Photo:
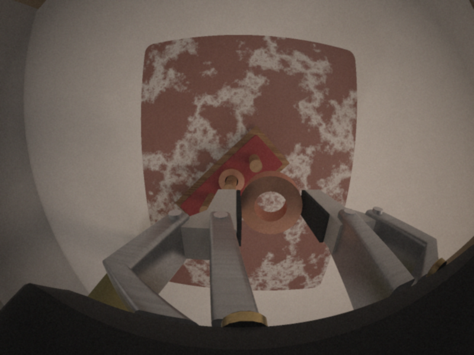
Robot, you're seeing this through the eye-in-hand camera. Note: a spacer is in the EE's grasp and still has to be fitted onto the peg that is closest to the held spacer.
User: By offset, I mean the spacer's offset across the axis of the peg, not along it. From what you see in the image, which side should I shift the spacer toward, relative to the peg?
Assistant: The left
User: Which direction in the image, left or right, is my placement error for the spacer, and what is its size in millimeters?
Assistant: Right, 4 mm
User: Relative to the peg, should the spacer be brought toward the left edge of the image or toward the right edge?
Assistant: It should be brought toward the left edge.
